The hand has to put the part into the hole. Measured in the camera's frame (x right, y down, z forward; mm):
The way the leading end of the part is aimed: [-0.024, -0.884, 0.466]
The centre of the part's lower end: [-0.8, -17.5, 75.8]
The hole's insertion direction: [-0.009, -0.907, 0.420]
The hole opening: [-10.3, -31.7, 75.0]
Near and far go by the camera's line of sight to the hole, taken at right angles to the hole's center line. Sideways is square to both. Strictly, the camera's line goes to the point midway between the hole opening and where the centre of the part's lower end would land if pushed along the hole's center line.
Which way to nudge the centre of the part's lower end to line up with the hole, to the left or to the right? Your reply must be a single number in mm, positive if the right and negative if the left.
-9.9
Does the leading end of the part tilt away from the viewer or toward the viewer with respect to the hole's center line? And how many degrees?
away, 3°
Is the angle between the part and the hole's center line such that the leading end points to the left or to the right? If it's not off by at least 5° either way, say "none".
none
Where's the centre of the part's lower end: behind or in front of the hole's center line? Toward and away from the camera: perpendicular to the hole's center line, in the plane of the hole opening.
behind
